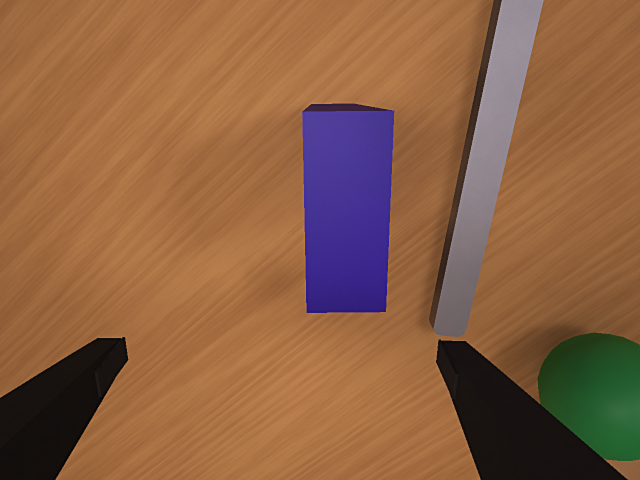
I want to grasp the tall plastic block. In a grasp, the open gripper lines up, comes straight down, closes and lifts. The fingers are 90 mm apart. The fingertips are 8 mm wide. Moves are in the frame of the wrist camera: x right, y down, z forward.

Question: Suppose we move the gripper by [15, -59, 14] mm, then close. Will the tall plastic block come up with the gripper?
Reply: Yes

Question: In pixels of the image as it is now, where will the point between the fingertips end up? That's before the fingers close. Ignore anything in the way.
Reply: [333, 156]
